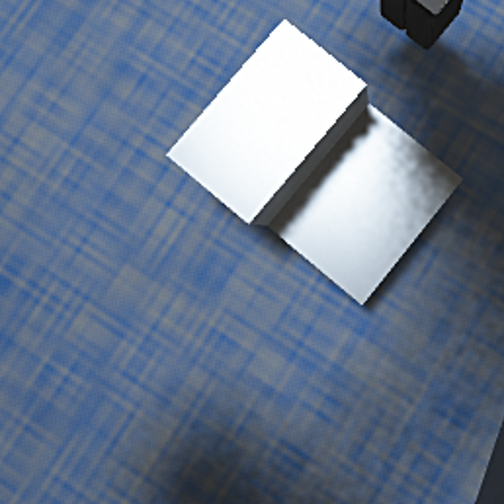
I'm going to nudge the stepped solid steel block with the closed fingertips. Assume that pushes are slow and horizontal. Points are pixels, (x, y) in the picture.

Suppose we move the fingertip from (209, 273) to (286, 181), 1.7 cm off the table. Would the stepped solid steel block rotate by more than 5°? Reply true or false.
false
